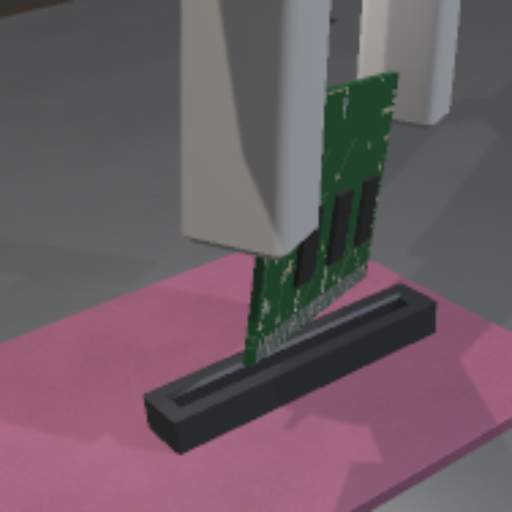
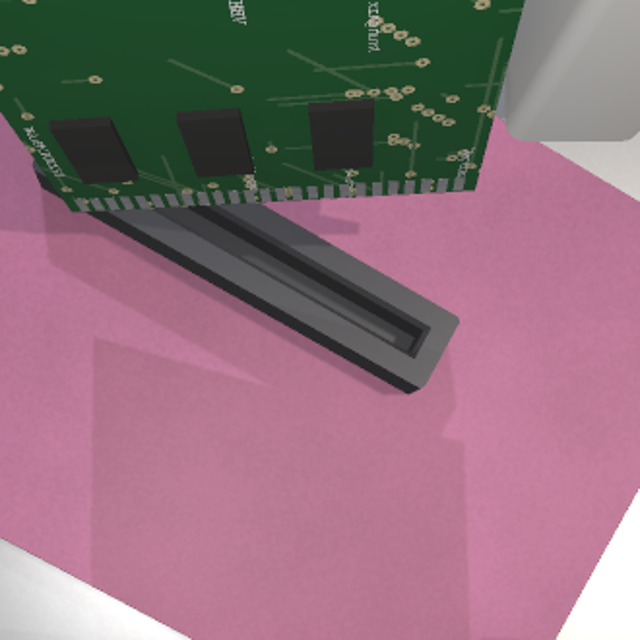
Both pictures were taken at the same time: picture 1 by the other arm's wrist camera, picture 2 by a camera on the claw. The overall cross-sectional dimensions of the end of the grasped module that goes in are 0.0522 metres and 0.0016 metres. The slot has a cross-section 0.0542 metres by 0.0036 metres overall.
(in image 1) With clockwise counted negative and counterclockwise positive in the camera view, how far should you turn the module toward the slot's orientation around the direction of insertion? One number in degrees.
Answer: -28°
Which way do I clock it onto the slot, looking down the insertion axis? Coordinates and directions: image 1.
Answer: Clockwise
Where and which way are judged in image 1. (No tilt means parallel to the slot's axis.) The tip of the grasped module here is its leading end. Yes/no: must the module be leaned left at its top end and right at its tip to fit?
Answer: yes
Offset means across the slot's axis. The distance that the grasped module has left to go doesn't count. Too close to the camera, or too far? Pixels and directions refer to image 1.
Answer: Too close.
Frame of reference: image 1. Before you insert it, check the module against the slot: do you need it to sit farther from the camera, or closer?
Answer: Farther
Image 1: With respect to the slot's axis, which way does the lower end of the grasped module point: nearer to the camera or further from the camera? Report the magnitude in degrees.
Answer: Nearer, 7°
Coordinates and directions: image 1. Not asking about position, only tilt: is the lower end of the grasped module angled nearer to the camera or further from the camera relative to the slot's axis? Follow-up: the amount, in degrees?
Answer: Nearer, 7°
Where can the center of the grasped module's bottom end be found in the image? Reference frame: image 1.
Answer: [311, 316]
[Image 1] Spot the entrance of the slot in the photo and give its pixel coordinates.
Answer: [298, 345]
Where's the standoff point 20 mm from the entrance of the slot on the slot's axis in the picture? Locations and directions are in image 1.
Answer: [293, 250]
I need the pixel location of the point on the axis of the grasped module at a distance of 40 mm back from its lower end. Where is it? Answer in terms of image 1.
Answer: [344, 98]
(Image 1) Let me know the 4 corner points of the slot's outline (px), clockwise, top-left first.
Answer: [170, 396], [399, 294], [411, 301], [181, 404]
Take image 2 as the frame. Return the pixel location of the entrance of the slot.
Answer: [249, 244]
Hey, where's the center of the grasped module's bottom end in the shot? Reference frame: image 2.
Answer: [267, 196]
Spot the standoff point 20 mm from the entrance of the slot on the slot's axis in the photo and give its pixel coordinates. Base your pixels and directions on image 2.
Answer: [261, 195]
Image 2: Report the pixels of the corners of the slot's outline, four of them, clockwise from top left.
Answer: [80, 132], [425, 329], [412, 352], [68, 156]
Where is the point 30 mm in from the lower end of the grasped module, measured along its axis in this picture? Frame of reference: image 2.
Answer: [237, 59]
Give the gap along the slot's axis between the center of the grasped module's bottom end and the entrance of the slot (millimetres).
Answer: 8.1 mm
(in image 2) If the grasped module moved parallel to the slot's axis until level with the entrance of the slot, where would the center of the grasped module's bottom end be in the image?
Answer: [262, 216]
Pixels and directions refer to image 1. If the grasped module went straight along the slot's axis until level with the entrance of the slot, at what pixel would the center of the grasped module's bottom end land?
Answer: [313, 353]
